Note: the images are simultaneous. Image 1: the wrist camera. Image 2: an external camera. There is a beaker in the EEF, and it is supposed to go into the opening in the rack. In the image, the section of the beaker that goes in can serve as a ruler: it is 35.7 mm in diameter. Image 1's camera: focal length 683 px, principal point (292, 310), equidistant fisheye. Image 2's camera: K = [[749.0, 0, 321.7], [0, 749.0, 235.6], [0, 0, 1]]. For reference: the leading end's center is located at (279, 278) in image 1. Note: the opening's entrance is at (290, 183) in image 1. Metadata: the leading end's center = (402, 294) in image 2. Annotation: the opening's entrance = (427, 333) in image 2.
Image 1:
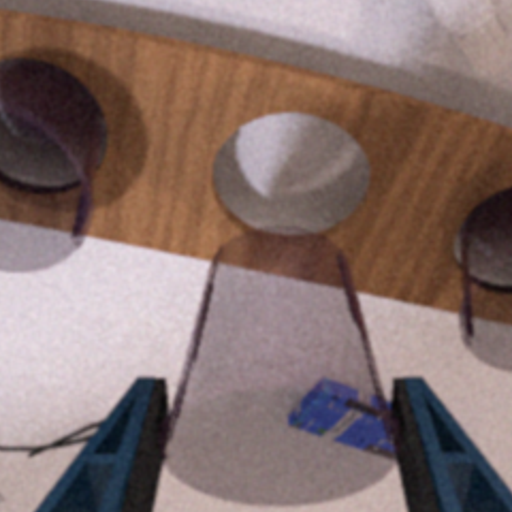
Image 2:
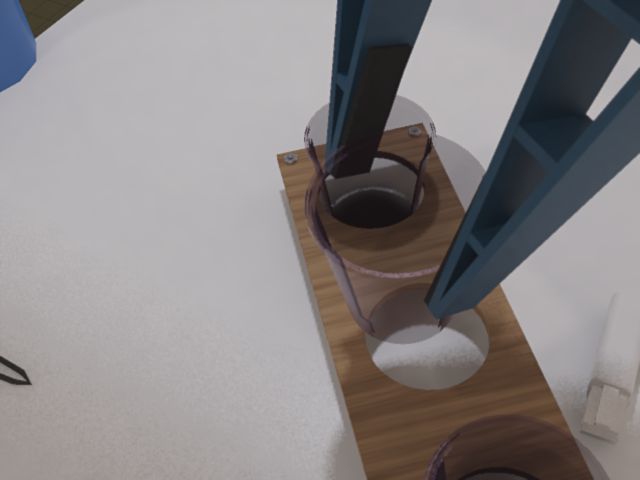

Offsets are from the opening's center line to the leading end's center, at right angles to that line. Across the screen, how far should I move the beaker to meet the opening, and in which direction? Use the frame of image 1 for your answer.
1.9 mm to the right

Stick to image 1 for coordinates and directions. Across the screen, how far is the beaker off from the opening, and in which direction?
1.9 mm to the left

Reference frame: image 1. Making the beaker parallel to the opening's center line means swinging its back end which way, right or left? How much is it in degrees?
Left, 2°

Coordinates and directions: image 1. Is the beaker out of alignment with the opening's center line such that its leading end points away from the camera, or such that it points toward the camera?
Toward

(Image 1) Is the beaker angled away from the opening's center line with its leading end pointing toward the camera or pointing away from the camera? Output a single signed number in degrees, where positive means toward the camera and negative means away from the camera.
3

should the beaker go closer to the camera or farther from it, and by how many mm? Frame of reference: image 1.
closer to the camera, 9.3 mm
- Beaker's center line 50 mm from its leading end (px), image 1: (280, 455)
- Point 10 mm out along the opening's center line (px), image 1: (290, 204)
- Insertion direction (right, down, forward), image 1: [0.02, -0.71, 0.70]
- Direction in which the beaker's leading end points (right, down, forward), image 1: [-0.01, -0.75, 0.66]
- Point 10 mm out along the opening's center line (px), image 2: (428, 318)
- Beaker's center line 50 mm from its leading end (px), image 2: (397, 198)
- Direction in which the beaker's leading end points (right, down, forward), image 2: [0.11, 0.58, 0.81]
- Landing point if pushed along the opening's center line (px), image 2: (401, 340)
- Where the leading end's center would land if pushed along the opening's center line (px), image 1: (283, 210)

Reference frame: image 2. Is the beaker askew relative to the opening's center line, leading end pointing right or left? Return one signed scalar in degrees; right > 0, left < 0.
2
